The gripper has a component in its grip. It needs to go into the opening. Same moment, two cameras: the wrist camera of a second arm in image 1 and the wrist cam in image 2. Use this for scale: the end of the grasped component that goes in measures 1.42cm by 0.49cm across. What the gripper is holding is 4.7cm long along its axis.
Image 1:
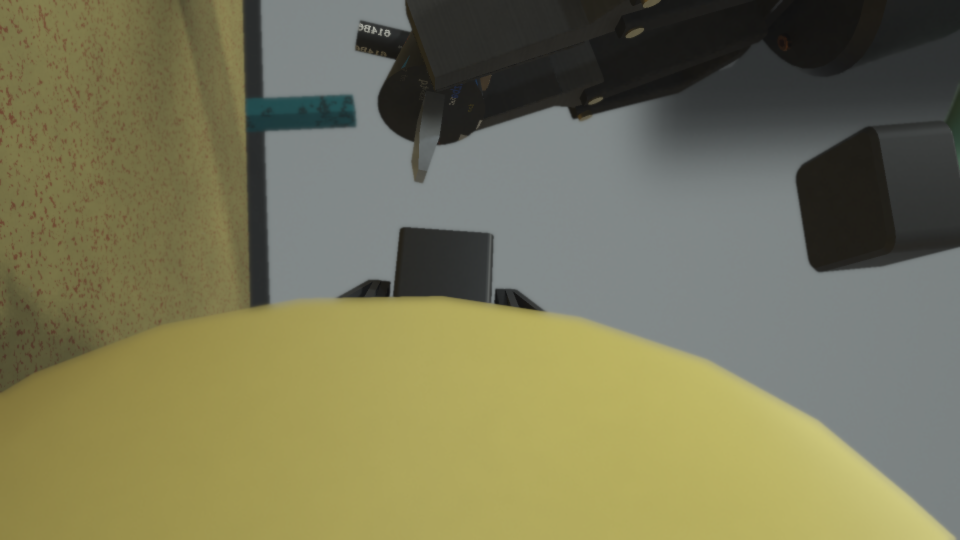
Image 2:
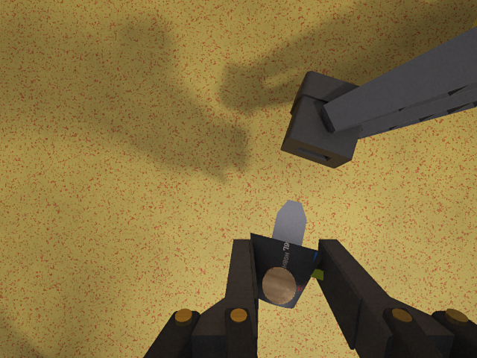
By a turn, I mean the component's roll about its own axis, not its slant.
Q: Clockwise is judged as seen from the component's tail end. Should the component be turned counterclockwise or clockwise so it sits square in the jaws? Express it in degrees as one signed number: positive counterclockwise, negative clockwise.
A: -8
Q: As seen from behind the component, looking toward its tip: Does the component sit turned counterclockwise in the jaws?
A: yes
